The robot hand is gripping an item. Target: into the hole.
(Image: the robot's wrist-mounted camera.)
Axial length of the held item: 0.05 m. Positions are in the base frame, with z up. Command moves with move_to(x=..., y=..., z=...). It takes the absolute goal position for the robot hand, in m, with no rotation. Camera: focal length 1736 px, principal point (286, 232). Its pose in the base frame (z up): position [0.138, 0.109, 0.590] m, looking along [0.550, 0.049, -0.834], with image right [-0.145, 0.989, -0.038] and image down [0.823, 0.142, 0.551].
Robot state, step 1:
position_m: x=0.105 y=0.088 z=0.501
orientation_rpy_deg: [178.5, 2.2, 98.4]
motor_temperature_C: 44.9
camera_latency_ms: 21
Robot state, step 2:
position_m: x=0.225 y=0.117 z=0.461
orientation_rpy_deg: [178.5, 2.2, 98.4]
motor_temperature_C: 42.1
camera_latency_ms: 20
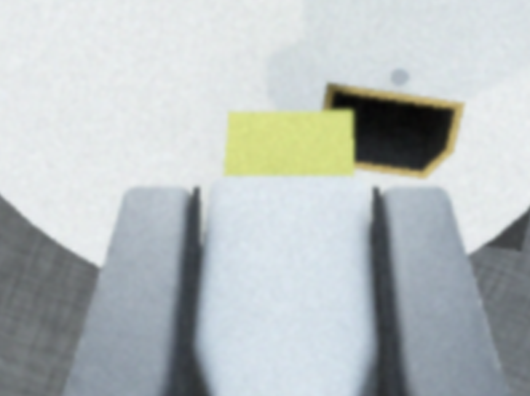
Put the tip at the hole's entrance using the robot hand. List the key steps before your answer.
Now at x=0.225 y=0.117 z=0.461
Move by x=0.001 y=0.010 z=-0.007
x: 0.225 + 0.001 = 0.226
y: 0.117 + 0.010 = 0.127
z: 0.461 - 0.007 = 0.454
Answer: move_to(x=0.226, y=0.127, z=0.454)

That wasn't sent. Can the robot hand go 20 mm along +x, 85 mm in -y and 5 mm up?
move_to(x=0.245, y=0.032, z=0.466)

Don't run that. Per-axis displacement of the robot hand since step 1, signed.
x=0.120 y=0.029 z=-0.040
